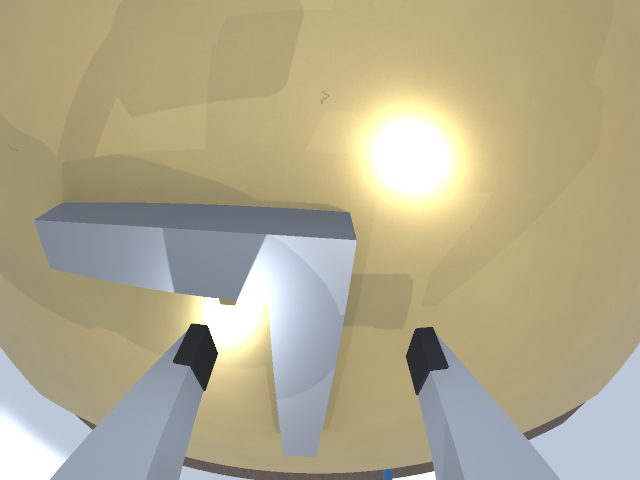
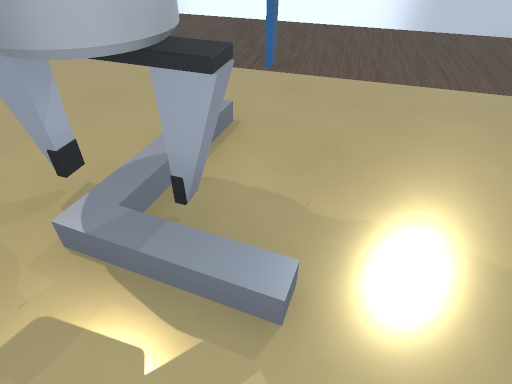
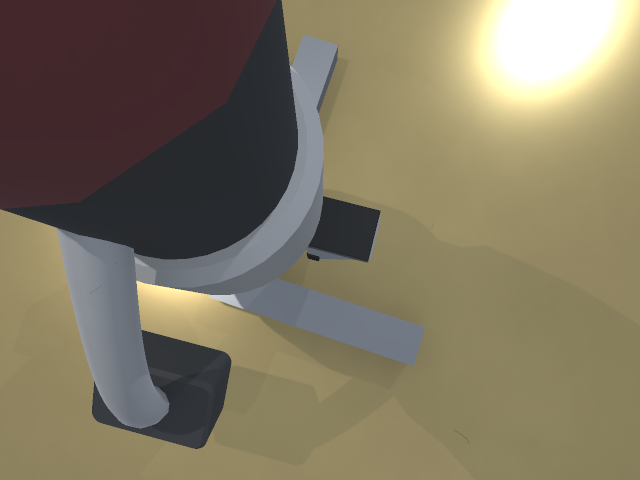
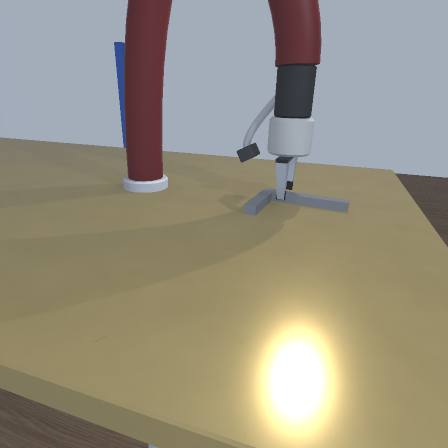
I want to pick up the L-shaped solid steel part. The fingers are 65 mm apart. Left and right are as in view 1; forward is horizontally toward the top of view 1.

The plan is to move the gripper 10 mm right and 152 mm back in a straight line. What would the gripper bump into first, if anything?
Nothing
